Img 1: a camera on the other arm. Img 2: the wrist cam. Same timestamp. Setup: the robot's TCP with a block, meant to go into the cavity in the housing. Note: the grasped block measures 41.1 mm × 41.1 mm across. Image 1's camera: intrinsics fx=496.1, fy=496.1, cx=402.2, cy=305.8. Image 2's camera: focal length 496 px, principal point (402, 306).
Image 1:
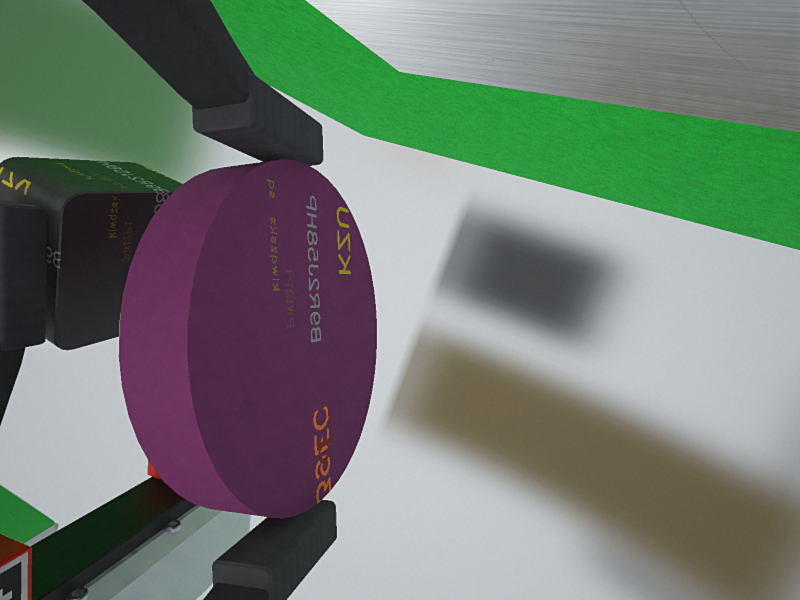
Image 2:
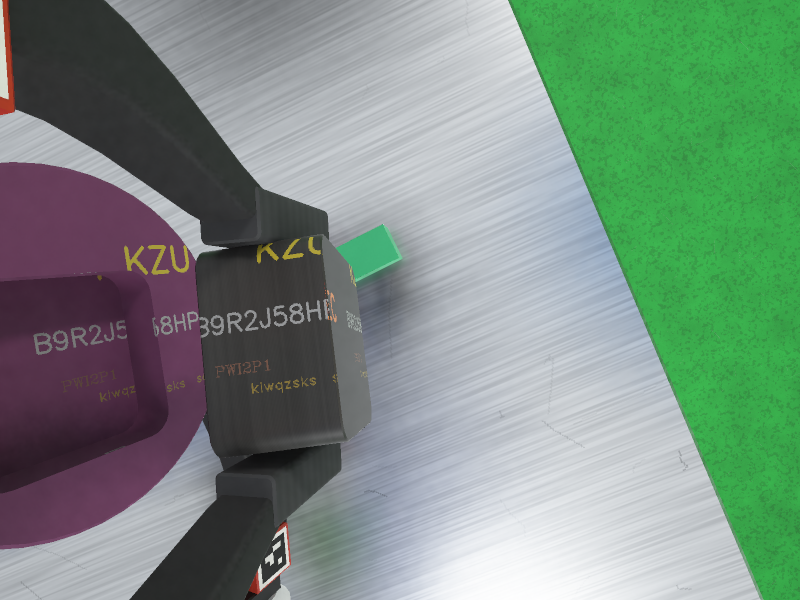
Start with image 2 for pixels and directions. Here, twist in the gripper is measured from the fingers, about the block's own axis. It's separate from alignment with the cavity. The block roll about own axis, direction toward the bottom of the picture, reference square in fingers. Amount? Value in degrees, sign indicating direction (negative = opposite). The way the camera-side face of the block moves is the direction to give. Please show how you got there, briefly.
Across its leading end, its midline runs from (234, 267) to (251, 445)
Square in the fingers, that would run from (229, 266) to (256, 442)
So it's rolled about 8° toward the top of the picture
Answer: -8
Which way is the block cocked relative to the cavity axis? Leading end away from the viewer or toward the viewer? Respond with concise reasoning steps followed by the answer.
If it were straight, the block would be seen about 44° from end-on
It's seen about 69° from end-on
Its rear end leans 69 - 44 = 25° away from the viewer, so its leading end points toward the viewer
Answer: toward
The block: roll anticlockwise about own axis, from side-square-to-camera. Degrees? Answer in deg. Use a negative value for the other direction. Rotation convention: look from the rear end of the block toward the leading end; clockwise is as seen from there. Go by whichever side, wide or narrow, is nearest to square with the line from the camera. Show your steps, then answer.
Across its leading end, its midline runs from (234, 267) to (251, 445)
Square to the camera, that would run from (232, 266) to (254, 444)
So it's rolled about 4° clockwise
Answer: -4
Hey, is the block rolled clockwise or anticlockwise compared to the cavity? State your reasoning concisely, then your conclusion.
Across its leading end, its midline runs from (234, 267) to (251, 445)
Matched to the cavity, that would run from (227, 266) to (257, 441)
So it's rolled about 11° clockwise
Answer: clockwise
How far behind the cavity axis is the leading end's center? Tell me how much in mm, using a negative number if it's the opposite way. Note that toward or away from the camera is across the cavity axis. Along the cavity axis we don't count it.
19.2
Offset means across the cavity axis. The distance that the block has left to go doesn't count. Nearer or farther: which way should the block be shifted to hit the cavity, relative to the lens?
Nearer
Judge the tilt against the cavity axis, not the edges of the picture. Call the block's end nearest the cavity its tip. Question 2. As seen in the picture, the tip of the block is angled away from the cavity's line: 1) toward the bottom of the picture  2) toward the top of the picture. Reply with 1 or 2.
1
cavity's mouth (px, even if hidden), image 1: (246, 339)
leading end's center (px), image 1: (138, 266)
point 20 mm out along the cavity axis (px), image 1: (181, 339)
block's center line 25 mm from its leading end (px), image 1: (77, 232)
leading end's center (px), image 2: (243, 354)
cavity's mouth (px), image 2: (75, 368)
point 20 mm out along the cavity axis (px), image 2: (130, 368)
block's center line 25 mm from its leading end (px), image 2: (349, 339)
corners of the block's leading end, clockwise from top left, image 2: (192, 247), (264, 282), (280, 433), (210, 463)
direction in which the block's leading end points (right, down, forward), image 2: [-0.99, 0.14, 0.05]
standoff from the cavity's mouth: 32.0 mm
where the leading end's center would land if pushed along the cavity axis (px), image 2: (153, 356)
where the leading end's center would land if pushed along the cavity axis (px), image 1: (239, 260)
